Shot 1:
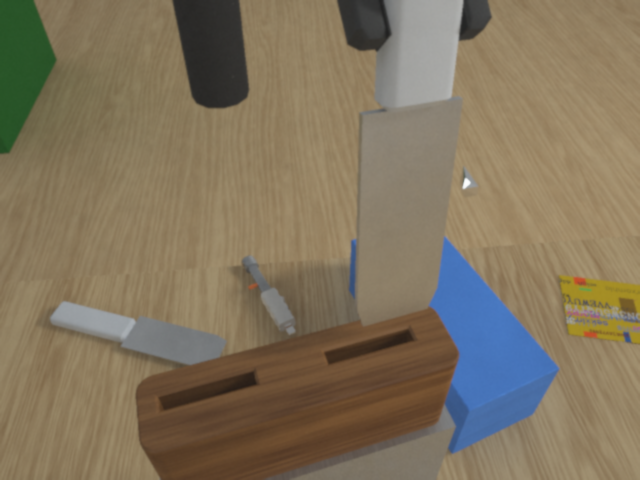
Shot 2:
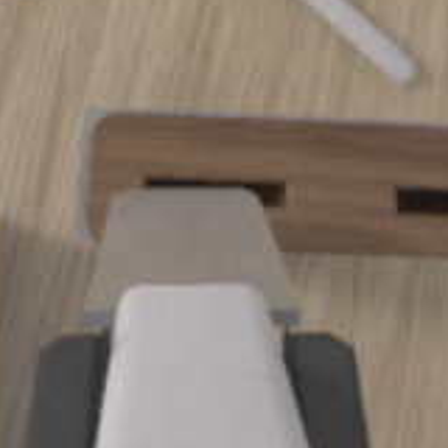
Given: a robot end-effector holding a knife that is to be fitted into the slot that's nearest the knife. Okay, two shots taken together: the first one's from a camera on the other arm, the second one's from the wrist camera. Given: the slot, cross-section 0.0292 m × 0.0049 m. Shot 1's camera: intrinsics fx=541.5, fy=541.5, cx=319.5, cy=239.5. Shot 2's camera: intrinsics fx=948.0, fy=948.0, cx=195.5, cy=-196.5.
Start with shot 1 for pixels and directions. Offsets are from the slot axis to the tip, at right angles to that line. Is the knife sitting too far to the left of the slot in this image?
No
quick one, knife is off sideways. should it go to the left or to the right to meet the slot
to the left
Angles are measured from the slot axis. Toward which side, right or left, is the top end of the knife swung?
left
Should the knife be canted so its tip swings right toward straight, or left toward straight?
Left
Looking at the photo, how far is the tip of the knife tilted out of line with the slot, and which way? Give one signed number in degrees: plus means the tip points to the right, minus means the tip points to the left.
2°
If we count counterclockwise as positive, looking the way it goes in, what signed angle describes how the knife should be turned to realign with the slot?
-3°
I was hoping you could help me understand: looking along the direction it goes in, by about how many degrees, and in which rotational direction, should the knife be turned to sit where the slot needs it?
3° clockwise
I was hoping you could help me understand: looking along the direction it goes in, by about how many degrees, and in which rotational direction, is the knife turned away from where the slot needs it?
3° counterclockwise
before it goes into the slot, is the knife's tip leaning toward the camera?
yes
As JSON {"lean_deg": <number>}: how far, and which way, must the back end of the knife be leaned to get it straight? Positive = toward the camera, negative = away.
{"lean_deg": 11}
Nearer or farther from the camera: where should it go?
nearer
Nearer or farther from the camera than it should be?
farther
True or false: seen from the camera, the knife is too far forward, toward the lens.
False
